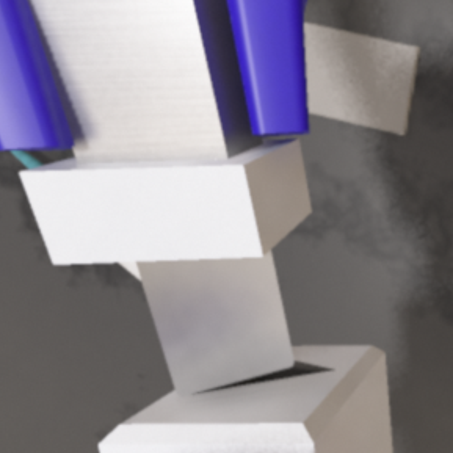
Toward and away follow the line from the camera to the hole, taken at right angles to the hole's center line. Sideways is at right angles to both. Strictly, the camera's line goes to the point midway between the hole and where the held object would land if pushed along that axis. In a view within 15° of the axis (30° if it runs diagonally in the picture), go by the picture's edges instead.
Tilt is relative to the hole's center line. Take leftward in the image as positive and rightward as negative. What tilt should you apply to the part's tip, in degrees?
5°
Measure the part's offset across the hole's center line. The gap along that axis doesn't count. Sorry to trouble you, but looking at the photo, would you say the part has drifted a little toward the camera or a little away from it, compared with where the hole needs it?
toward
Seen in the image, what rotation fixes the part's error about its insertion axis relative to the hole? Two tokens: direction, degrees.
clockwise 3
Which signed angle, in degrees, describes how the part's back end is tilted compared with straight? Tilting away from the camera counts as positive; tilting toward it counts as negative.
-9°
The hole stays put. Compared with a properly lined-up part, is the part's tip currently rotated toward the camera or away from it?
The tip is rotated 9° away from the camera.
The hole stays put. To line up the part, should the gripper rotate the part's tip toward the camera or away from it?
Rotate the tip 9° toward the camera.
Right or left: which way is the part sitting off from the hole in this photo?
left
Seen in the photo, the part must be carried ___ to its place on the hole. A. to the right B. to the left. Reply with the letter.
A
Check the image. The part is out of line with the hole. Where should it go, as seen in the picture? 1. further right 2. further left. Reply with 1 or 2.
1
